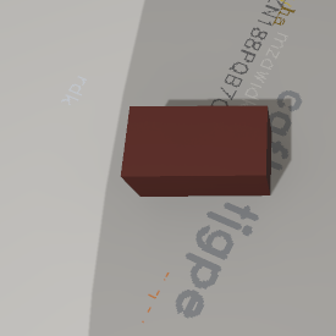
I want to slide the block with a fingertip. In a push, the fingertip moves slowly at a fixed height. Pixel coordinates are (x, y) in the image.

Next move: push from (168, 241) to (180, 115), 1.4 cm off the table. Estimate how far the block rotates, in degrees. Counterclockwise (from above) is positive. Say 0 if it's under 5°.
-47

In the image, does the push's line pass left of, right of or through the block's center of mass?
Left of it

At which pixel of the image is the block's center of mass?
(202, 152)

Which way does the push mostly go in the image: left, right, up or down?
up
